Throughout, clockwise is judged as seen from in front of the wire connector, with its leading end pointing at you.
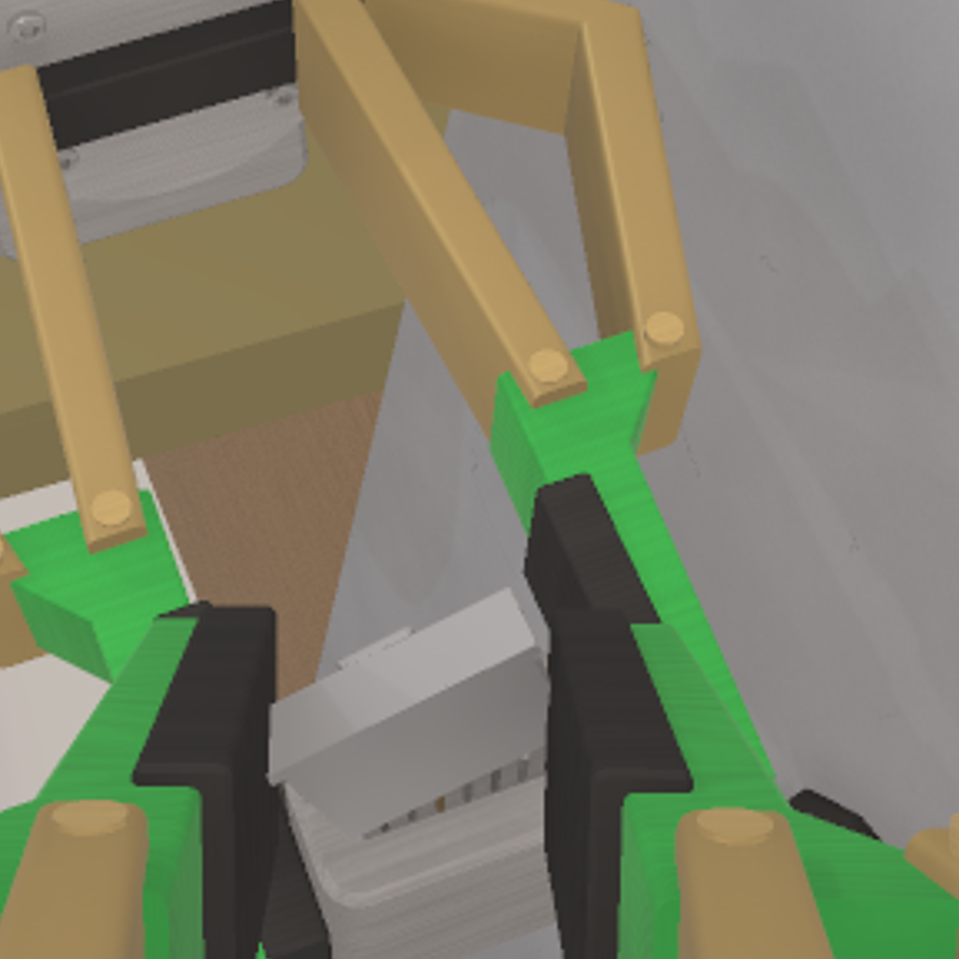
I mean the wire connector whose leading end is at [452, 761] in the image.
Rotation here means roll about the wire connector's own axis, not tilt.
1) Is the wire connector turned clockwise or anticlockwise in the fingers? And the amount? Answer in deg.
Clockwise, 21.8°
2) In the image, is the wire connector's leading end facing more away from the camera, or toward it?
Away
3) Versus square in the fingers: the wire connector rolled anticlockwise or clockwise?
Clockwise
